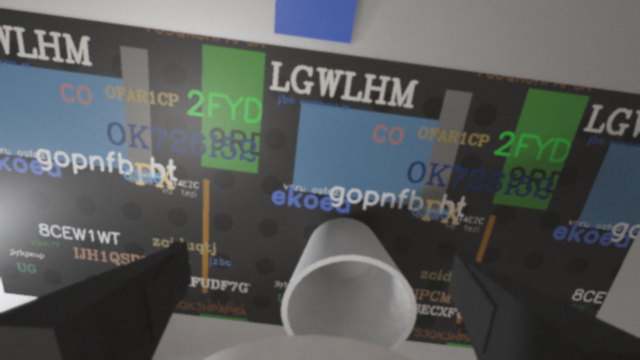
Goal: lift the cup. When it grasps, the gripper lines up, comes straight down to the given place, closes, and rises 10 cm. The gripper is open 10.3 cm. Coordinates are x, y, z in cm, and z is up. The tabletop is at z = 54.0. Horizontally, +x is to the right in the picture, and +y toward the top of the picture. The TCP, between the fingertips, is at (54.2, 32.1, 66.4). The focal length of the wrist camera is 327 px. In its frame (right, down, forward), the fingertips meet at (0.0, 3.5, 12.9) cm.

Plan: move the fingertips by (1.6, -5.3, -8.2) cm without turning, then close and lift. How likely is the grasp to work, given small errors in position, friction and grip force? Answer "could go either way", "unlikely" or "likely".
likely

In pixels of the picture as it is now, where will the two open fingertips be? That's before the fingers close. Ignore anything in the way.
(270, 261) and (420, 267)

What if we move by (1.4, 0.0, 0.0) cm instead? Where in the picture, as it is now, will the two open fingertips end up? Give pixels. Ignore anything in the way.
(225, 262) and (486, 273)

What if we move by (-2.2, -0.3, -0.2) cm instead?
(139, 264) and (393, 274)

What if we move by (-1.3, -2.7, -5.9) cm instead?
(212, 245) and (386, 252)

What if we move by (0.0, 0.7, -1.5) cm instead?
(201, 228) and (440, 238)

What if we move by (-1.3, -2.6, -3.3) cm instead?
(197, 269) and (396, 277)

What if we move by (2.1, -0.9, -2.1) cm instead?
(255, 254) and (478, 263)

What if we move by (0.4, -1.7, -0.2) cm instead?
(207, 294) and (453, 304)
